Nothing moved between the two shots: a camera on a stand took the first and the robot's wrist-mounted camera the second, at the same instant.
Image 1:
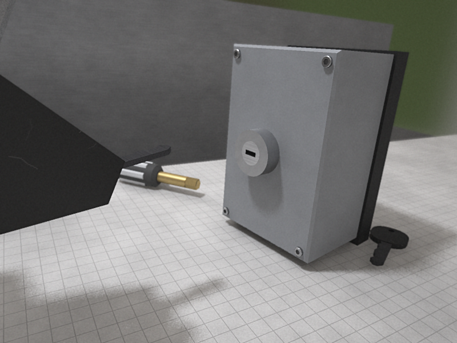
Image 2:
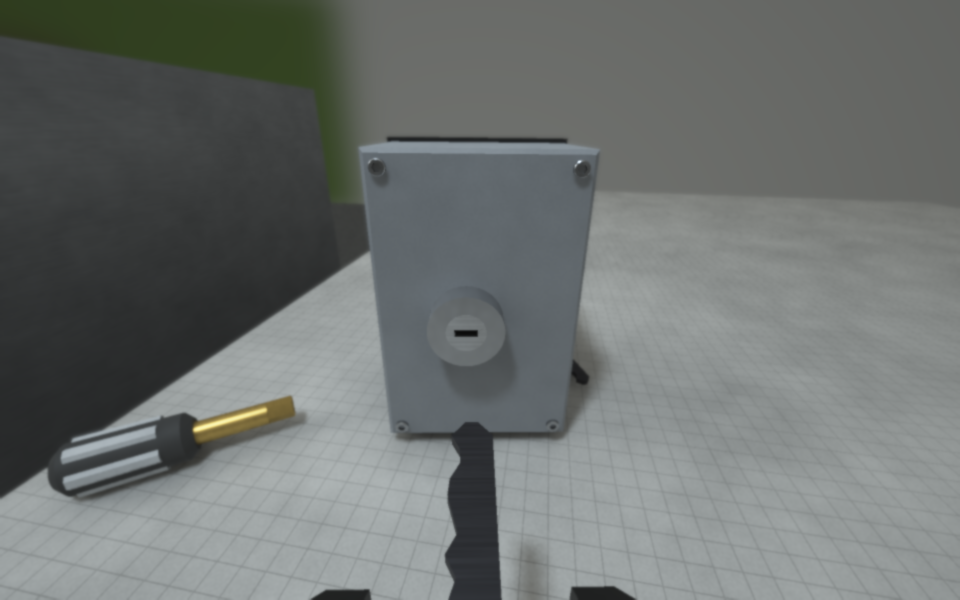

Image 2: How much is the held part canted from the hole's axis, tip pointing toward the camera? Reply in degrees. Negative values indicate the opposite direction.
7.4

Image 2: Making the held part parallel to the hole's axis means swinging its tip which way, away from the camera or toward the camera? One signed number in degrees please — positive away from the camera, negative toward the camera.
7.4

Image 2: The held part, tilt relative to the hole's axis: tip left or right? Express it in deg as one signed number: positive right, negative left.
0.1

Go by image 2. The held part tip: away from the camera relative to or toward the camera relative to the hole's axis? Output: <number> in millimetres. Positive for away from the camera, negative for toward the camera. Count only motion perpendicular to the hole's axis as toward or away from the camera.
-10.6

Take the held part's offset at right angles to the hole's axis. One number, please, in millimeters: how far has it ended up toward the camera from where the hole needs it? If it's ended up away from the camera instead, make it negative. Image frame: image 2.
+10.6 mm
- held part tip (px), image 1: (169, 148)
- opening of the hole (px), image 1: (250, 153)
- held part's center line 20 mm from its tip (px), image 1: (128, 160)
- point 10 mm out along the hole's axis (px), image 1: (237, 155)
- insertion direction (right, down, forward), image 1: [0.75, -0.17, 0.64]
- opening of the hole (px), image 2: (466, 333)
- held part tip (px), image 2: (471, 426)
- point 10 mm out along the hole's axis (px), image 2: (465, 349)
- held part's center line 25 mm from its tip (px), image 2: (471, 578)
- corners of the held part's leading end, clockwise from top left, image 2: (465, 421), (477, 421), (477, 430), (465, 430)
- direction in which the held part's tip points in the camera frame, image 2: [-0.02, -0.52, 0.85]
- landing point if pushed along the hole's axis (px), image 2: (471, 304)
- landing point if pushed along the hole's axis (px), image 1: (254, 135)
